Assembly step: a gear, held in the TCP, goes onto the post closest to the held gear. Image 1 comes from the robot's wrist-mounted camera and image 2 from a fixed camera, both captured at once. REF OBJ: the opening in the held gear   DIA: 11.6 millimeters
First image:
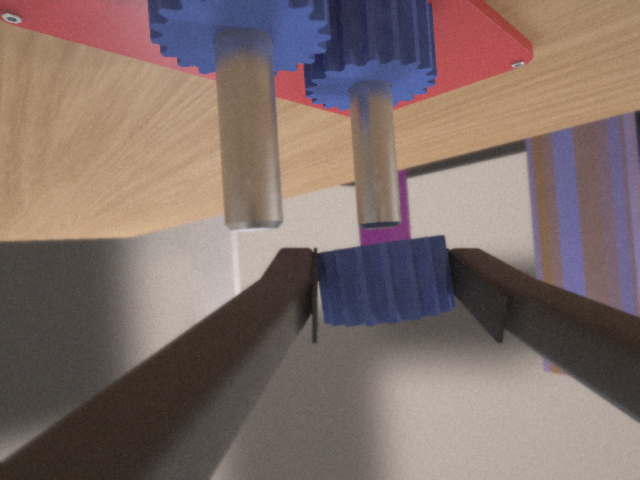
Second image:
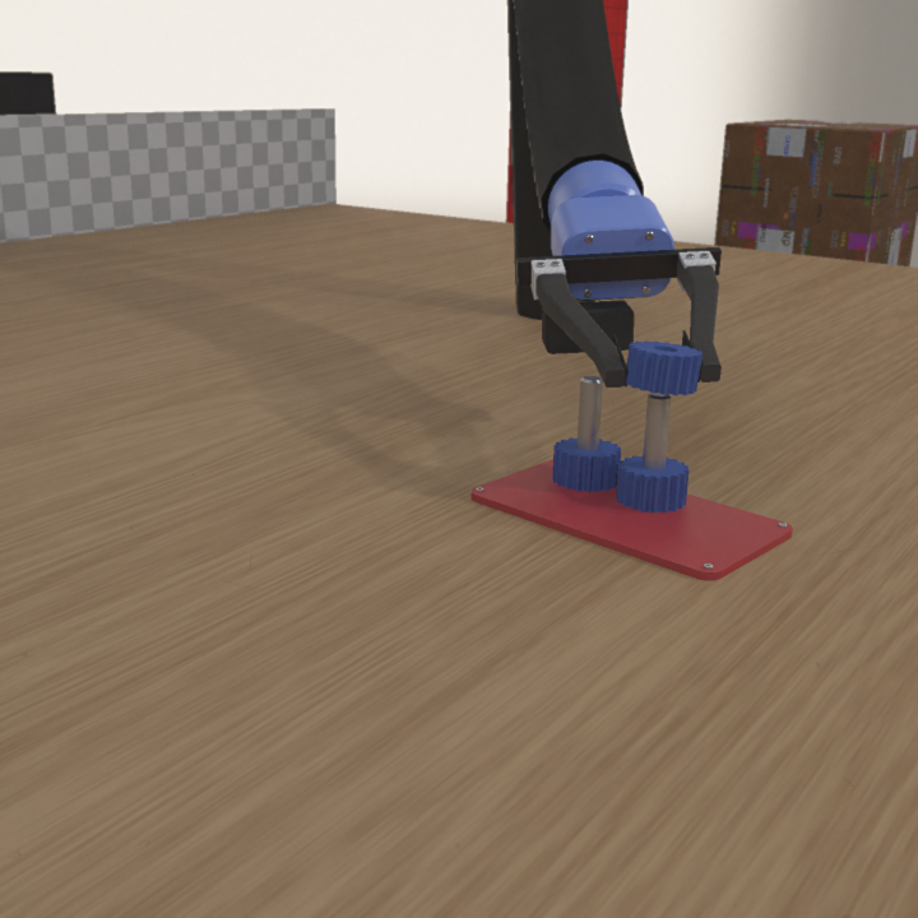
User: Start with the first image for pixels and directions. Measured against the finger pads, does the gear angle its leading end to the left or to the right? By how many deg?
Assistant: left, 8 degrees

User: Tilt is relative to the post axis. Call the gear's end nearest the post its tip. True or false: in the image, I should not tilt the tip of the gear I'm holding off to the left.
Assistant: True

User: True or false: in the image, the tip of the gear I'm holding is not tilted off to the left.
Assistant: False

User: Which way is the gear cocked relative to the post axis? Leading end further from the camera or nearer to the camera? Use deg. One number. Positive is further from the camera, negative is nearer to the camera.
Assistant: 1
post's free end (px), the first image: (379, 228)
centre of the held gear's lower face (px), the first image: (377, 244)
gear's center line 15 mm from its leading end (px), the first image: (386, 300)
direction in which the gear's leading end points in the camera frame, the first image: [-0.14, -0.99, 0.05]
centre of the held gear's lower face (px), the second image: (660, 386)
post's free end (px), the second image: (659, 393)
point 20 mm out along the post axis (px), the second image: (662, 353)
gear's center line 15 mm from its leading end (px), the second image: (664, 355)
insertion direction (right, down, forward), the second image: [-0.02, 0.95, 0.32]
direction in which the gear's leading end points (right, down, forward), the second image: [-0.10, 0.95, 0.30]
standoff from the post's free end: 4.3 mm
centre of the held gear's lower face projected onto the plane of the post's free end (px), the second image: (659, 394)
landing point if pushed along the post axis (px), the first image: (376, 228)

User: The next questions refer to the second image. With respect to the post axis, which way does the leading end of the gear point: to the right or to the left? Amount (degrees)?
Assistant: left, 4 degrees

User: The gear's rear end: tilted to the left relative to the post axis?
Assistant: no
